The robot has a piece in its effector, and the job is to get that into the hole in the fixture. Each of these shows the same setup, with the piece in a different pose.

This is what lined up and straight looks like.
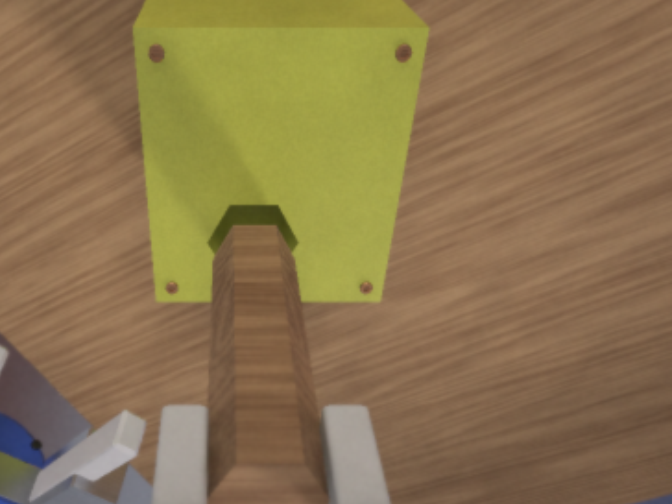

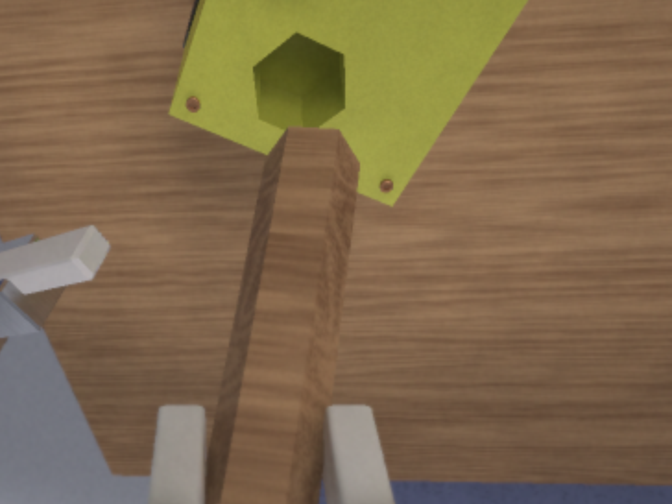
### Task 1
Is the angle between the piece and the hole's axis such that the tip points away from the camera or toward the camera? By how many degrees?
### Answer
toward, 17°
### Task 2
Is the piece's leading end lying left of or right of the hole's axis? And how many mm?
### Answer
right, 2 mm
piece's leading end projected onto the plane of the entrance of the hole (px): (309,111)

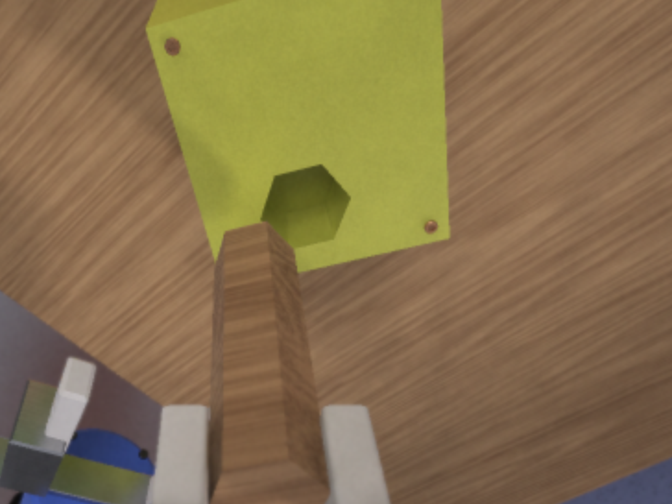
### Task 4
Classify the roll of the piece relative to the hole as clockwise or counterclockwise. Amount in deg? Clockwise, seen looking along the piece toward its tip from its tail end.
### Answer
0°
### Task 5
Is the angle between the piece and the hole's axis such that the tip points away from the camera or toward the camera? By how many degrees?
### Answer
0°
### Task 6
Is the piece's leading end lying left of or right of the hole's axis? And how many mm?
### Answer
left, 17 mm
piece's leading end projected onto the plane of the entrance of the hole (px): (252,234)

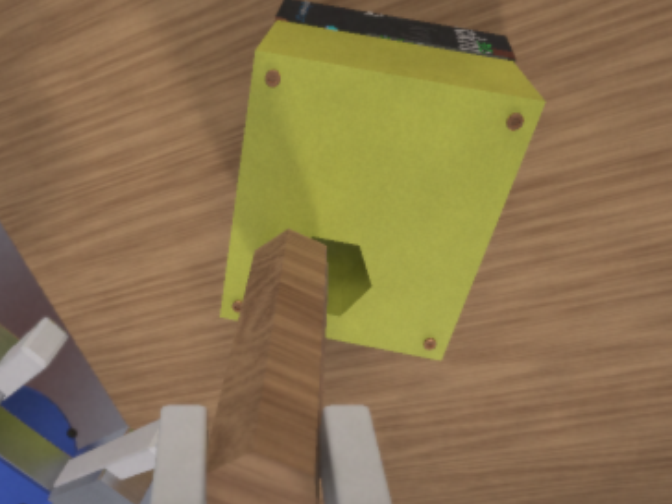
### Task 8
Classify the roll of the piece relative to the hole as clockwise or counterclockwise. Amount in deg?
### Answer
clockwise, 15°
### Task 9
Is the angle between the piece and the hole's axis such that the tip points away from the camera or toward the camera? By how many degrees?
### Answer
toward, 1°
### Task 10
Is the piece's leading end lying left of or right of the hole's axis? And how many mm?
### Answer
left, 11 mm
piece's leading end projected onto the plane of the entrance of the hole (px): (293,258)

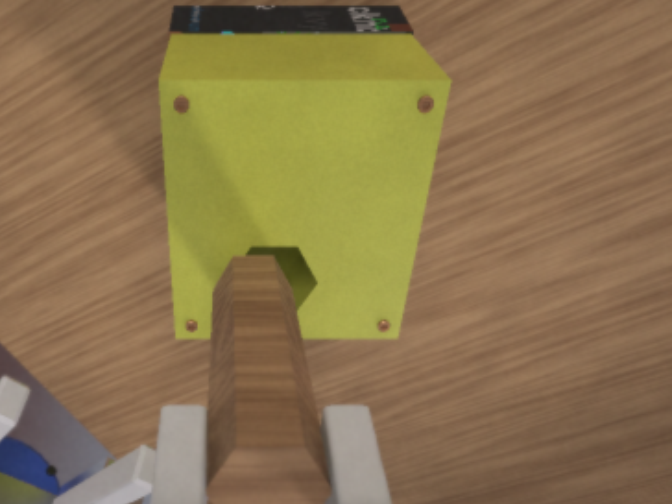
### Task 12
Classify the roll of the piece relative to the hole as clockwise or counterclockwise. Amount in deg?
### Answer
0°
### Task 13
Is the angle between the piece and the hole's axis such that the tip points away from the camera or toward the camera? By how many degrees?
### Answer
away, 8°
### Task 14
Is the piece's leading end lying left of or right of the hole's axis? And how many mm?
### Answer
left, 6 mm
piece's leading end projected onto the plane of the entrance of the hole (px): (252,282)

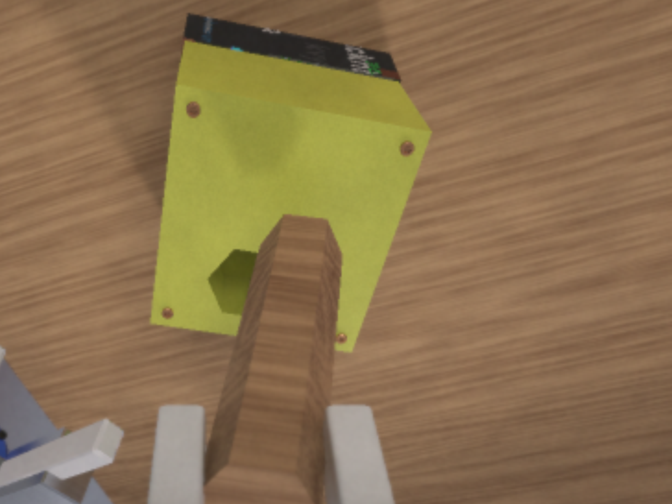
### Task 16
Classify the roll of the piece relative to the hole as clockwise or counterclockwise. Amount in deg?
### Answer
counterclockwise, 7°
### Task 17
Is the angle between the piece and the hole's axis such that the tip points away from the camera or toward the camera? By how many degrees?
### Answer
toward, 1°
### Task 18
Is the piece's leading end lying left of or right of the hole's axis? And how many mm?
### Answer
right, 17 mm
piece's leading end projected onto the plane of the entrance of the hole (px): (296,219)

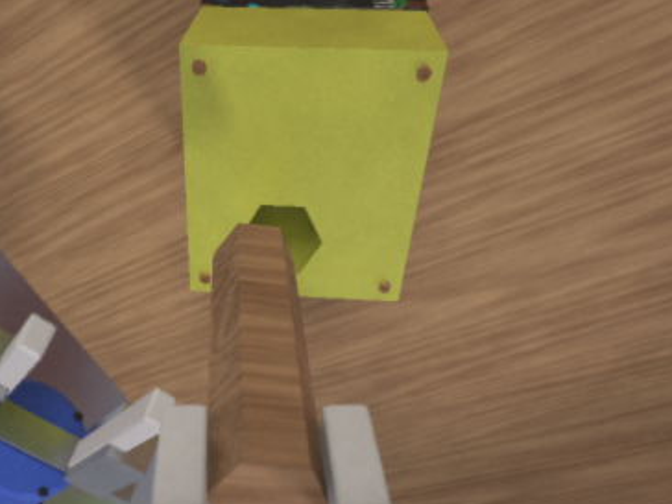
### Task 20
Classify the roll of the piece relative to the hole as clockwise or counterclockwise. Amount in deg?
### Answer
clockwise, 7°
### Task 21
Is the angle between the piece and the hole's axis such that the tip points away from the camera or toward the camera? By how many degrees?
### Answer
away, 1°
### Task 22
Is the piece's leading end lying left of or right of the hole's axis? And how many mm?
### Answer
left, 8 mm
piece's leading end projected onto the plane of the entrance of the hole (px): (259,216)

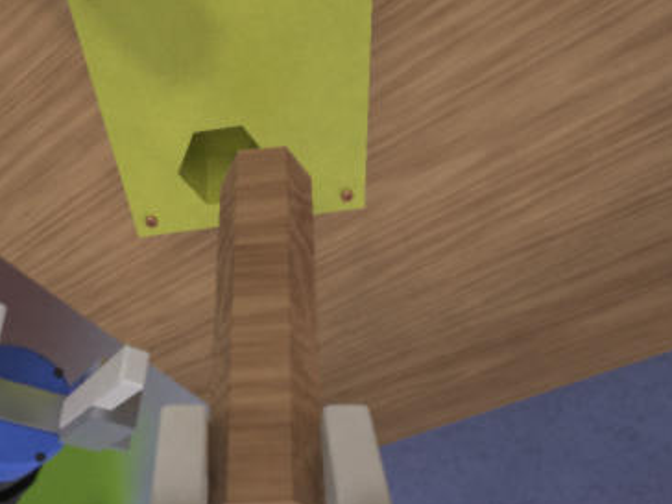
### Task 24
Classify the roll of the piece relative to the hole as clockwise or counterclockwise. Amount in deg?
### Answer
0°
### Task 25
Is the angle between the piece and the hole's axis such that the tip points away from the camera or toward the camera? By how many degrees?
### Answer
toward, 7°
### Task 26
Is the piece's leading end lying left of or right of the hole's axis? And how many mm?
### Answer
right, 11 mm
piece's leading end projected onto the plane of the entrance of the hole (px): (260,132)
